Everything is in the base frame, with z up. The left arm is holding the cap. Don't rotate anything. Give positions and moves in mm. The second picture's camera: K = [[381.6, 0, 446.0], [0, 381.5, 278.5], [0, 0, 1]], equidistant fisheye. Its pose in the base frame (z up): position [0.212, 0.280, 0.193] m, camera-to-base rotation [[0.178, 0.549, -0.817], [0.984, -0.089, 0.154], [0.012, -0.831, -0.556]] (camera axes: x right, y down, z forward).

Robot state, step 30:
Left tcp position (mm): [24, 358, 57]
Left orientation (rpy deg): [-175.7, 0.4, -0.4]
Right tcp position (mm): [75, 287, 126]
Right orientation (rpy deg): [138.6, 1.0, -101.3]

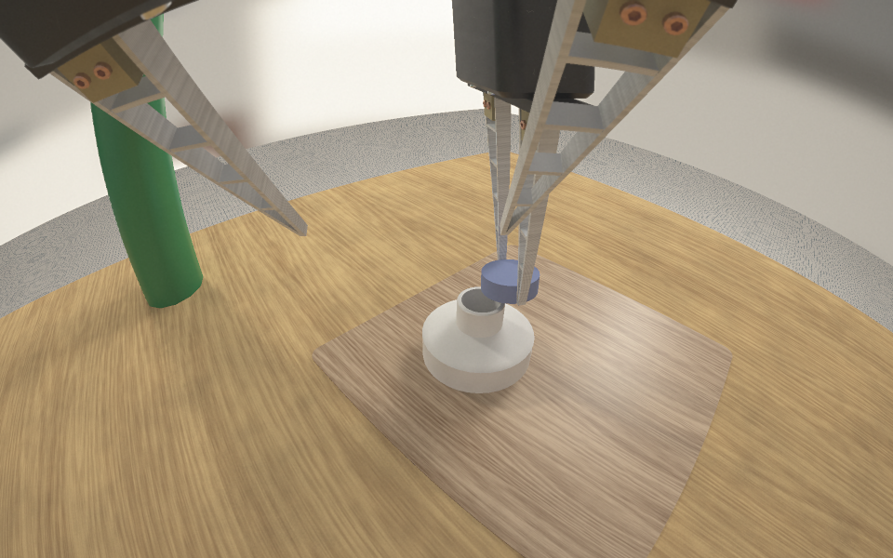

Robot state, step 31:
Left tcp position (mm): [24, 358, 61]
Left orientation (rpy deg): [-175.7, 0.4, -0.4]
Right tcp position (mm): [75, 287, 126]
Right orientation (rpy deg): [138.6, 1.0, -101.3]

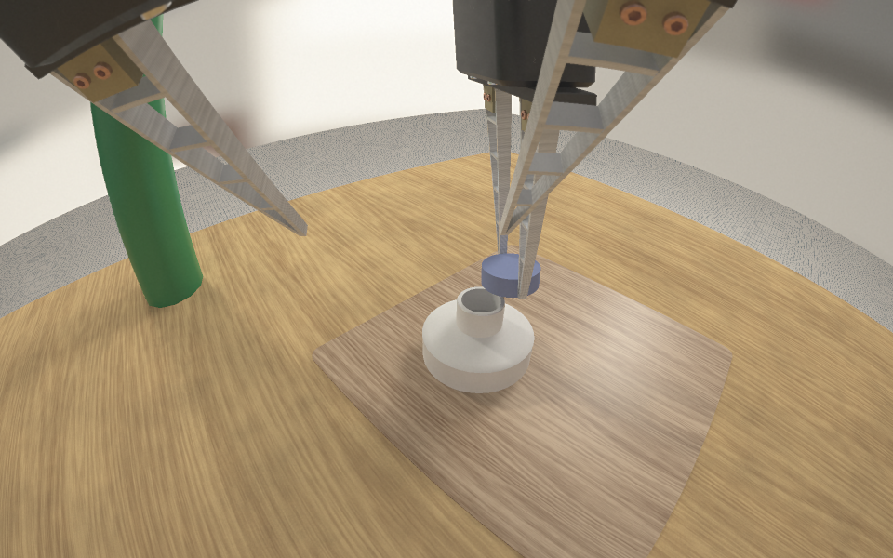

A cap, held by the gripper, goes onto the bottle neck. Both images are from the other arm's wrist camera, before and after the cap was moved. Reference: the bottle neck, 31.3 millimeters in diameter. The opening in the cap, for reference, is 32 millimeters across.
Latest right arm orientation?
[138.6, 1.0, -101.3]
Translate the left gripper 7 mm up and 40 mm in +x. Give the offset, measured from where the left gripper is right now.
[40, 0, 7]
